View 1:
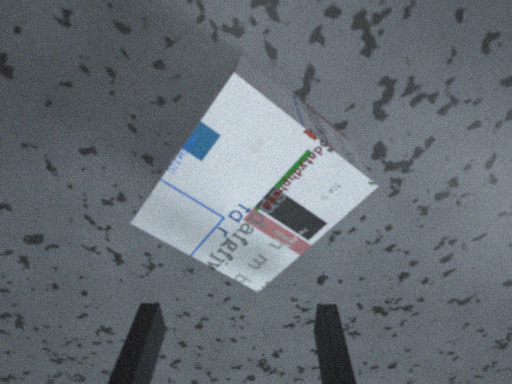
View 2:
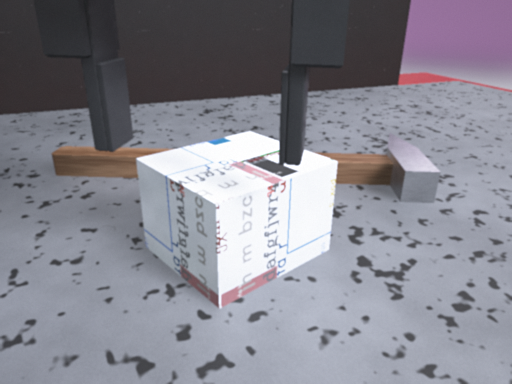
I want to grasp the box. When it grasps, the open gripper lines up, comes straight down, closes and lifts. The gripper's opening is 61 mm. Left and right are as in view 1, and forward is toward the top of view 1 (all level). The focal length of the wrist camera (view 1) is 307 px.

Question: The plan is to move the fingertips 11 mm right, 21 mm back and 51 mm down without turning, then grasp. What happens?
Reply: The fingers miss it, and close on air.
